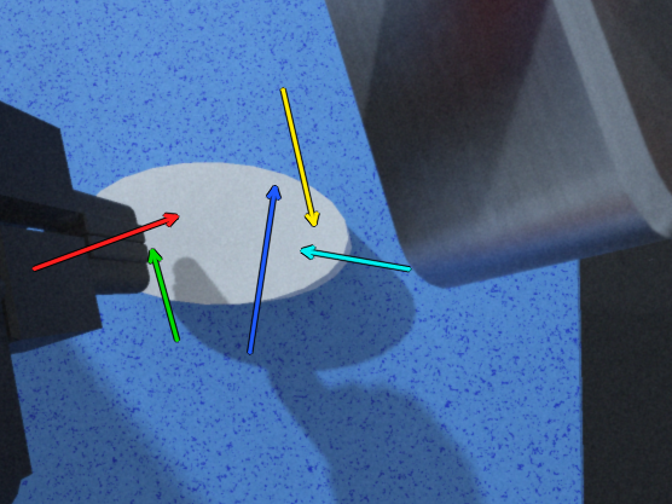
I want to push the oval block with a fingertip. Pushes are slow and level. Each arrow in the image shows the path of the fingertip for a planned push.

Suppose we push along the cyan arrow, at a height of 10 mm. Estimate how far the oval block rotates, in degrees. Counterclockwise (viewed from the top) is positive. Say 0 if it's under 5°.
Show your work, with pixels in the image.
The push goes from [408, 269] to [302, 250].
In the image, it goes mostly left.
The center of mass is at [225, 237]. Projected to the push's height, it's at [230, 238].
The push's line passes through the center of mass.
Pushing left, through the center of mass, slides it with almost no turn.
Answer: 0
